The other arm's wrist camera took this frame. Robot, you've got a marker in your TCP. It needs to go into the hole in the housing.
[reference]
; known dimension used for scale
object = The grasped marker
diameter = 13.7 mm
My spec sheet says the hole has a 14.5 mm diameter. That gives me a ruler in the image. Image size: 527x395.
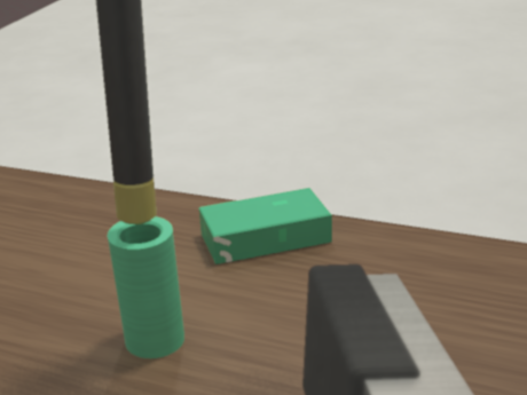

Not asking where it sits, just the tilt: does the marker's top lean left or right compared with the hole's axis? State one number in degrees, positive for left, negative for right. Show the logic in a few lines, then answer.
Lower end at (136, 217)
50 mm back along its center line: (124, 71)
If it were straight, that would be at (116, 74)
The difference has a component of 8.3 px right
At about 3.25 px/mm, that's 8.3 / 3.25 = 2.6 mm
Its top leans asin(2.6 / 50) = 3° that way, so its lower end points left
Final answer: -3

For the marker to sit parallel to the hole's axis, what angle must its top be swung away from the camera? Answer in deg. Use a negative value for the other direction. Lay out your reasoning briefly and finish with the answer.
Lower end at (136, 217)
50 mm back along its center line: (124, 71)
If it were straight, that would be at (116, 74)
The difference has a component of 2.5 px away from the camera
At about 1.03 px/mm, that's 2.5 / 1.03 = 2.4 mm
Its top leans asin(2.4 / 50) = 3° that way, so its lower end points towards the camera
Final answer: -3

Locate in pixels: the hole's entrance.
(139, 231)

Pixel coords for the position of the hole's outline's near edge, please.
(141, 242)

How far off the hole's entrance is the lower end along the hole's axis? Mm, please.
6.0 mm

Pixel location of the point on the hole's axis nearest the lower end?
(137, 216)
